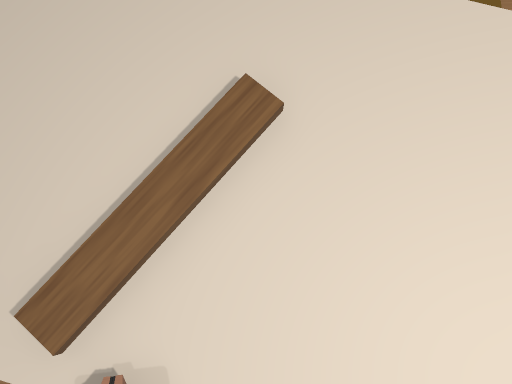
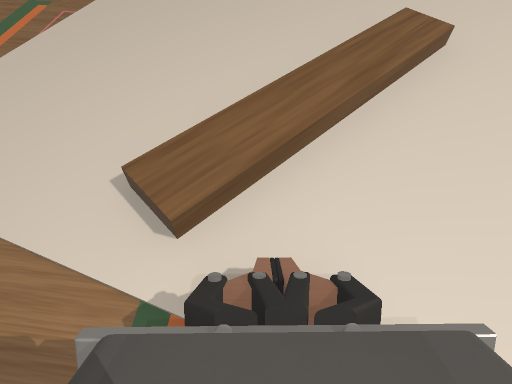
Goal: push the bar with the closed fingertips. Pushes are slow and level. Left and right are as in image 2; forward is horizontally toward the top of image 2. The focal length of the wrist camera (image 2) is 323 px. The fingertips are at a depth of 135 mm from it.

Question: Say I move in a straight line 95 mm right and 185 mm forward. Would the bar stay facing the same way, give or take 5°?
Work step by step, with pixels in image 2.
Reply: The push goes from (273, 283) to (388, 52).
In image 2, it goes mostly up.
The center of mass is at (323, 90).
The push's line passes right of the center of mass.
Pushing up, right of the center of mass, turns it counterclockwise.
Answer: No.

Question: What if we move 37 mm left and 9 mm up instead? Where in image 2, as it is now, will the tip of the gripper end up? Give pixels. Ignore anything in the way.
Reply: (180, 274)
